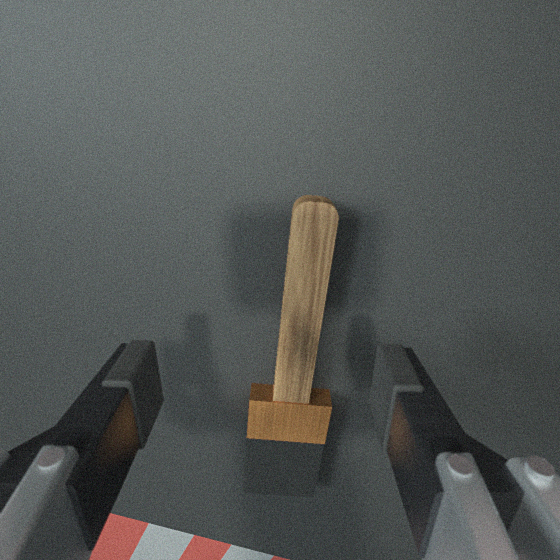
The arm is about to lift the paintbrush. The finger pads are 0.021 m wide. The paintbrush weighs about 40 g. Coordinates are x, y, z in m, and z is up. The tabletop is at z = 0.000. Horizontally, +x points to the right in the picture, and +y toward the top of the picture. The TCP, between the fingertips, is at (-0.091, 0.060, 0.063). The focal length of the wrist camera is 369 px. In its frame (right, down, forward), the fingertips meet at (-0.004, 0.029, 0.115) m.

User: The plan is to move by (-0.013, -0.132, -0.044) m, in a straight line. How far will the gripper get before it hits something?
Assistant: All the way

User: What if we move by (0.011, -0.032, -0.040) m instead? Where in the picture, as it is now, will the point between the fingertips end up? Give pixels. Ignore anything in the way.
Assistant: (295, 373)

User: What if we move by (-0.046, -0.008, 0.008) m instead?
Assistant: (112, 410)

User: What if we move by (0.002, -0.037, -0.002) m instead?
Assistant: (274, 453)

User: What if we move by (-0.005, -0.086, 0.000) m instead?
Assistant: (256, 542)
